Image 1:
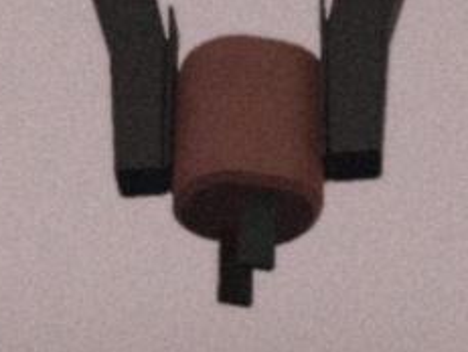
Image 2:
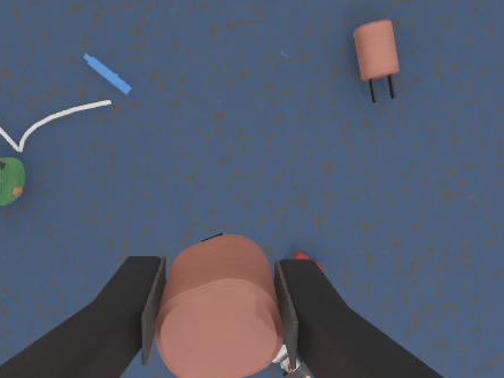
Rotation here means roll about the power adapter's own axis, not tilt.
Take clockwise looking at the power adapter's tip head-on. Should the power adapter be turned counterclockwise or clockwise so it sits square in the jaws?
counterclockwise
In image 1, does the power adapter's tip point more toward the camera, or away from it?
toward
